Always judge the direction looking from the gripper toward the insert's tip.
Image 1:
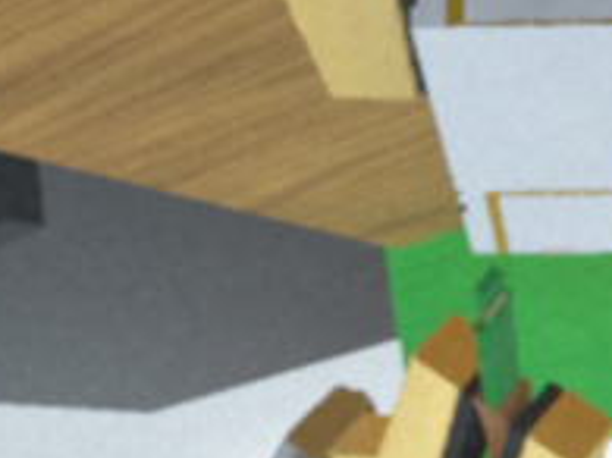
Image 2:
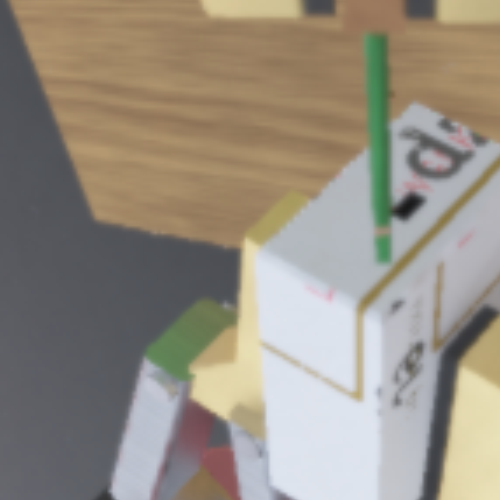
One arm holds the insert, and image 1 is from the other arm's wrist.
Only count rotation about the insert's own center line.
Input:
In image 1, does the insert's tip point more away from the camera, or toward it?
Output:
toward
